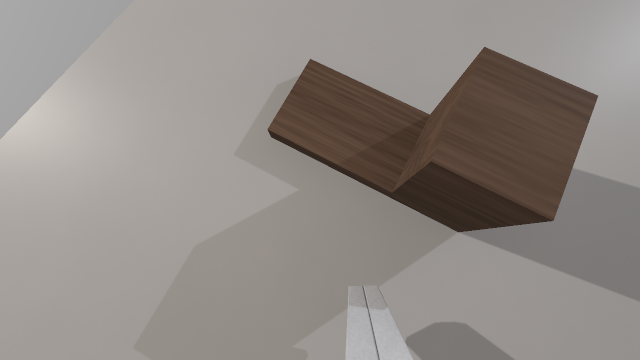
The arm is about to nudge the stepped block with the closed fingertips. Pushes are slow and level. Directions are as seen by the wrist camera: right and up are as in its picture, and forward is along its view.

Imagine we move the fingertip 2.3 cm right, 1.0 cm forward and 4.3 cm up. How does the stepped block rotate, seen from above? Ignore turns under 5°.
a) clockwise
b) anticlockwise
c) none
c

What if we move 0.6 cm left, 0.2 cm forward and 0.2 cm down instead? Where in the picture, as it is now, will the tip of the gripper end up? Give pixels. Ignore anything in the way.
(344, 304)

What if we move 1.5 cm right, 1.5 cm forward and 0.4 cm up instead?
(393, 279)

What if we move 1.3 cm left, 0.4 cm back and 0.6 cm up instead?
(328, 290)

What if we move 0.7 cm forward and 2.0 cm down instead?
(359, 344)

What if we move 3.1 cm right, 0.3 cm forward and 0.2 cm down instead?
(441, 303)

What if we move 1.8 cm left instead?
(313, 301)
